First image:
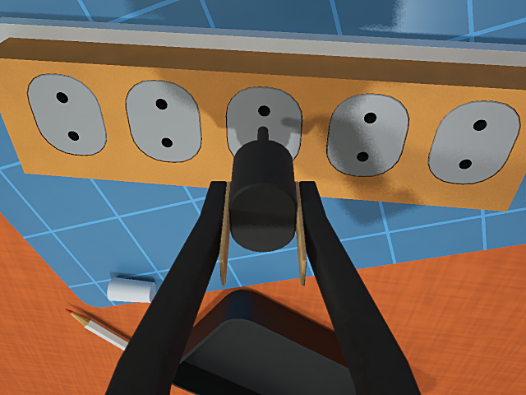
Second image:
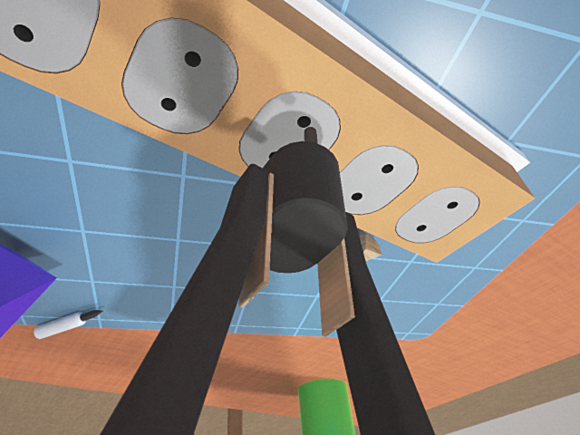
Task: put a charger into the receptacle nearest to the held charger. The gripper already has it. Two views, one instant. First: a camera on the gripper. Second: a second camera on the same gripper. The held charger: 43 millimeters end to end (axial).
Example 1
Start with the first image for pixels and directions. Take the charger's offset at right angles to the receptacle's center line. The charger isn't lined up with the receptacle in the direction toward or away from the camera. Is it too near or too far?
Too far

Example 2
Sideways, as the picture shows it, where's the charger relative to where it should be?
Too far right

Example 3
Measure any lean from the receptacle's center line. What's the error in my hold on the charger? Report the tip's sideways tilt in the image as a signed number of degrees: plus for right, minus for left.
-6°

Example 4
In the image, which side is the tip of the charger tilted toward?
Left

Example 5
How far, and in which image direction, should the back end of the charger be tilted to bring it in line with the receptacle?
6° to the left
